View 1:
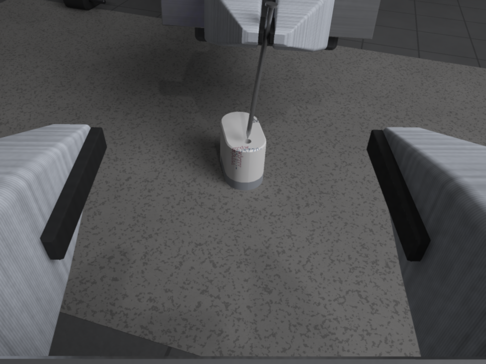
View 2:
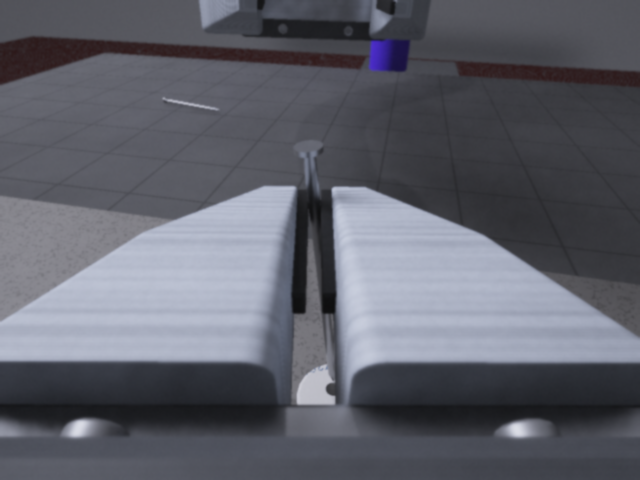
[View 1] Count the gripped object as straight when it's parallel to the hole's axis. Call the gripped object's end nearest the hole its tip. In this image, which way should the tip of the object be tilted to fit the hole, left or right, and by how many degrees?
Right, 6 degrees
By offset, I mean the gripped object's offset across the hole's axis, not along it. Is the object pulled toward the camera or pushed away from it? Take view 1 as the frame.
pulled
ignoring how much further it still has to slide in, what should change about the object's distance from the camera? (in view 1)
make it farther
